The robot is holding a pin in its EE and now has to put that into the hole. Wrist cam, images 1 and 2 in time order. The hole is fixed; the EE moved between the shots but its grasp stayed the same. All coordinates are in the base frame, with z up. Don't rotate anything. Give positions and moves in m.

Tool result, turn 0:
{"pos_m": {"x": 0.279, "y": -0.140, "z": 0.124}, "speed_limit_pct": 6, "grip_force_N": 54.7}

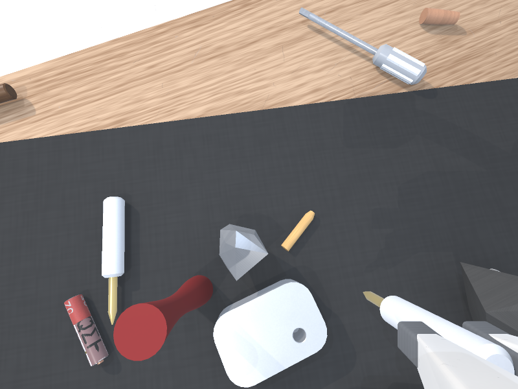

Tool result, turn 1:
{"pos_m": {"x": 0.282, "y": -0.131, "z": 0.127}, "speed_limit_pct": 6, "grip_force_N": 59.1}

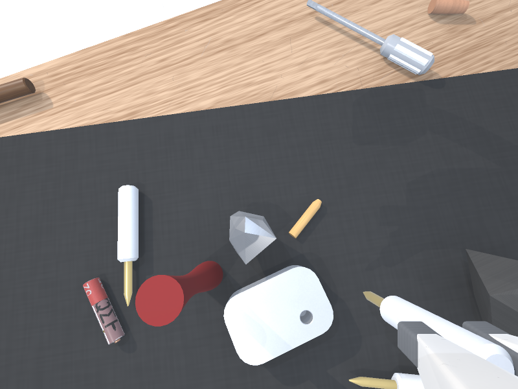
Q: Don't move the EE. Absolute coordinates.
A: {"x": 0.282, "y": -0.131, "z": 0.127}
